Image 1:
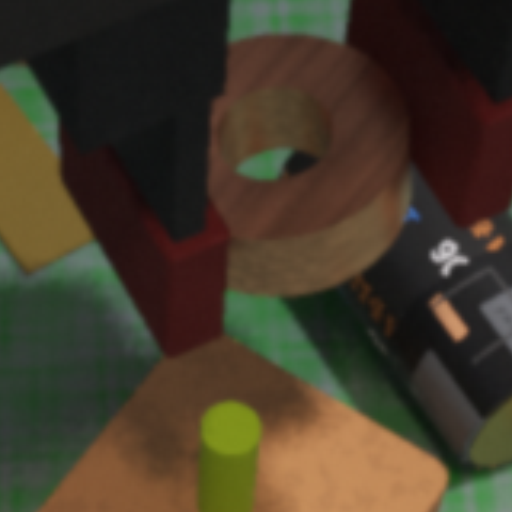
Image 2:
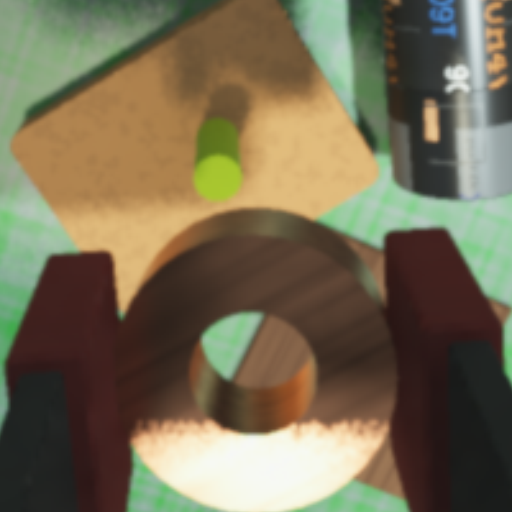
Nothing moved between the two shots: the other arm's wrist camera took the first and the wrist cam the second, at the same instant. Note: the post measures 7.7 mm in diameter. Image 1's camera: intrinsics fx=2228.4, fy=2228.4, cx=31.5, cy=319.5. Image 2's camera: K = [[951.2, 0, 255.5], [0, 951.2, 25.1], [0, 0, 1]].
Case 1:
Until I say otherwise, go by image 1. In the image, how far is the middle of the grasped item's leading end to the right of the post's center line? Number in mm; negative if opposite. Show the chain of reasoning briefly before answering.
Leading end at (281, 193), post at (230, 428)
Gap along the axis ≈ 50.4 mm
Pushed straight on, it lands at (259, 415)
Its miss has a component of 27.2 px right
Scale that way ≈ 7.84 px/mm
Offset = 27.2 / 7.84 = 3.5 mm
Answer: +3.5
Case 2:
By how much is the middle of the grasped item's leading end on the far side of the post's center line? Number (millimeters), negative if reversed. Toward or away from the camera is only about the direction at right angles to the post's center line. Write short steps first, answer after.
Image 1: leading end at (281, 193), post at (230, 428)
Image 2: leading end at (258, 332), post at (217, 178)
Let g be the gap along the axis, d the offset away from image 1's camera, and s the offset to the right in image 1
s ≈ 3.5 mm
In image 1 it looks 26.0 mm out along the axis: 0.48 g + 0.88 d - 0.01 s = 26.0
In image 2 it looks 16.6 mm out along the axis: 0.33 g - 0.82 d + 0.47 s = 16.6
Solving: g = 50.5 mm, d = 2.1 mm
Answer: +2.1
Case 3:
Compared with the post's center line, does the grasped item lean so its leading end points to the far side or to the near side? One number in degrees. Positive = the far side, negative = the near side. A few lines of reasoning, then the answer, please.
Leading end at (281, 193)
10 mm back along its center line: (274, 135)
If it were straight, that would be at (287, 139)
The difference has a component of 3.7 px to the far side
At about 7.72 px/mm, that's 3.7 / 7.72 = 0.5 mm
Its rear end leans asin(0.5 / 10) = 3° that way, so its leading end points to the near side
Answer: -3
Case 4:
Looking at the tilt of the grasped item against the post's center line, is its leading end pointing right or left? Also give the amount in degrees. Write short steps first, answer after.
Leading end at (281, 193)
10 mm back along its center line: (274, 135)
If it were straight, that would be at (287, 139)
The difference has a component of 12.8 px left
At about 9.55 px/mm, that's 12.8 / 9.55 = 1.3 mm
Its rear end leans asin(1.3 / 10) = 7° that way, so its leading end points right
Answer: 7° right
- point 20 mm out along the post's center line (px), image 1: (237, 349)
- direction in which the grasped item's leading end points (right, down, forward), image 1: [0.17, 0.56, 0.81]
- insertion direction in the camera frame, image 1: [0.04, 0.52, 0.86]
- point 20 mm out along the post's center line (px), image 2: (218, 227)
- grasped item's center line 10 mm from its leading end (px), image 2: (253, 373)
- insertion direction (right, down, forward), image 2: [-0.04, -0.18, 0.98]
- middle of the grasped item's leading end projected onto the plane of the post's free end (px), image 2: (243, 176)
